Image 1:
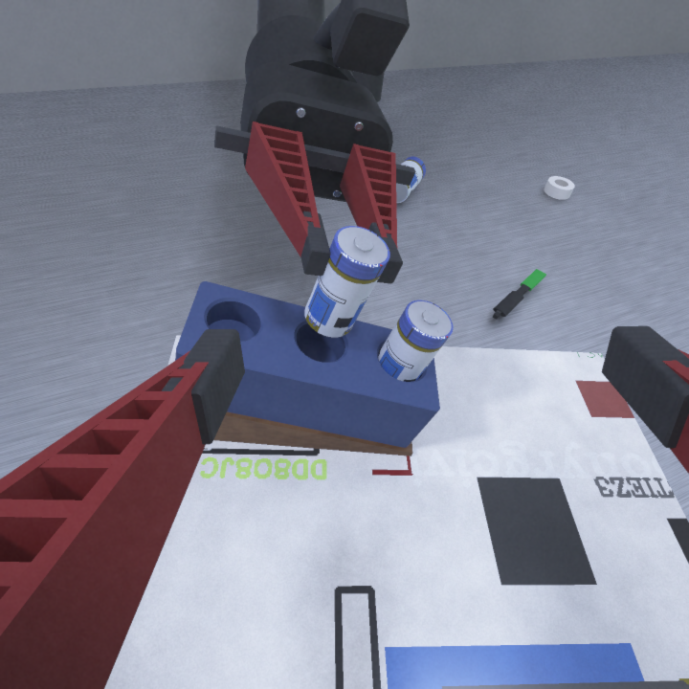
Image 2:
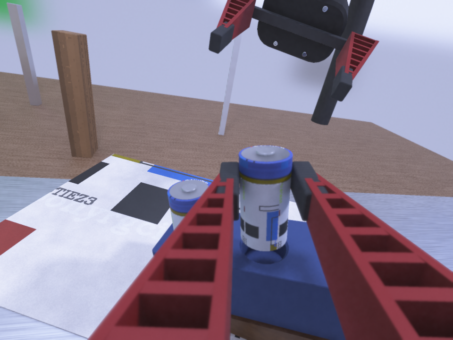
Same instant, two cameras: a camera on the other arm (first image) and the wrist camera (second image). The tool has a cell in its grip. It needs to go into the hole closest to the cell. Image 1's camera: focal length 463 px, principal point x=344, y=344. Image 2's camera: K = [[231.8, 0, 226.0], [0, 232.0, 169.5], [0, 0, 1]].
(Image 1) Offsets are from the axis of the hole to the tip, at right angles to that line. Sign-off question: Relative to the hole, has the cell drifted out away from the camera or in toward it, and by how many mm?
Out away from the camera, 5.2 mm
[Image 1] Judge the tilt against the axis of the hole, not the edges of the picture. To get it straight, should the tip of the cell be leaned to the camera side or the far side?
Lean it 2° to the camera side.
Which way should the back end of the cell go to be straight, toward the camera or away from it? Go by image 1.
Away from the camera, by 2°.
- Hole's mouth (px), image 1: x=321, y=340
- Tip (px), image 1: x=328, y=317
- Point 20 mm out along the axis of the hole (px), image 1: x=332, y=314
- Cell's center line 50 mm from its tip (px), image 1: x=363, y=245
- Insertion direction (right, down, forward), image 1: [-0.31, 0.62, 0.72]
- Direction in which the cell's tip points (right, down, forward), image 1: [-0.33, 0.59, 0.74]
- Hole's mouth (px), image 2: x=263, y=244
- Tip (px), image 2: x=263, y=235
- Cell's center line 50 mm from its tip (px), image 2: x=265, y=152
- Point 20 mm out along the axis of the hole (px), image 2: x=264, y=218
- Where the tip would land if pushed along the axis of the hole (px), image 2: x=262, y=251
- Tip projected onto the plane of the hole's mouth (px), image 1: x=322, y=332
